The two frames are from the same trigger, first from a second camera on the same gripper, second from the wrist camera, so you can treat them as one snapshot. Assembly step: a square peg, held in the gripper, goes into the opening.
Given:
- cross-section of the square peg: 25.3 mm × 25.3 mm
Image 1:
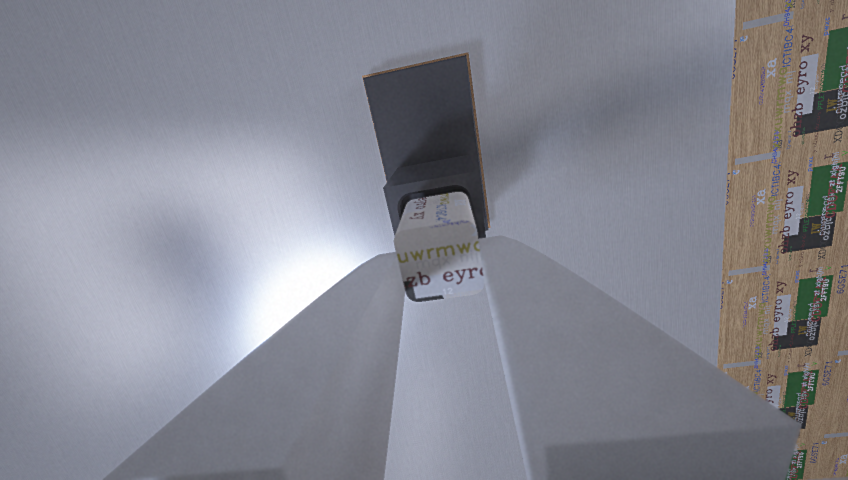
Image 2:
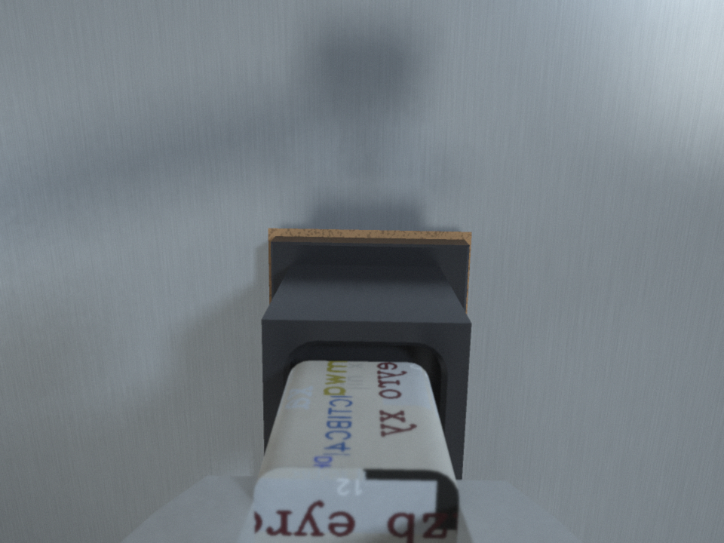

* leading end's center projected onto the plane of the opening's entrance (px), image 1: (440, 223)
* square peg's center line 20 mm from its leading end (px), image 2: (356, 490)
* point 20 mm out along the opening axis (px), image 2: (364, 477)

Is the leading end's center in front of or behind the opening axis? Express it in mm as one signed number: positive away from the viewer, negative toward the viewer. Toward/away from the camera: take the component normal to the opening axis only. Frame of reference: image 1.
0
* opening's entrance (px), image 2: (364, 418)
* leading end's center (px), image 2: (357, 426)
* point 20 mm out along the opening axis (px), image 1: (436, 242)
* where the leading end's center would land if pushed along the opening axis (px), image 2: (357, 419)
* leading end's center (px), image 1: (440, 225)
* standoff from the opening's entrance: 3 mm
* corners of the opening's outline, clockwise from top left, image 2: (288, 345), (443, 348), (436, 487), (289, 484)
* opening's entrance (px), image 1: (437, 224)
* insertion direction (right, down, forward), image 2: [0.00, -0.23, 0.97]
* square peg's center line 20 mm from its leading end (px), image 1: (440, 244)

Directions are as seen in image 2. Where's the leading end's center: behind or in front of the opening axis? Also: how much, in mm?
0 mm

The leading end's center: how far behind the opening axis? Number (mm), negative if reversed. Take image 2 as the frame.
0
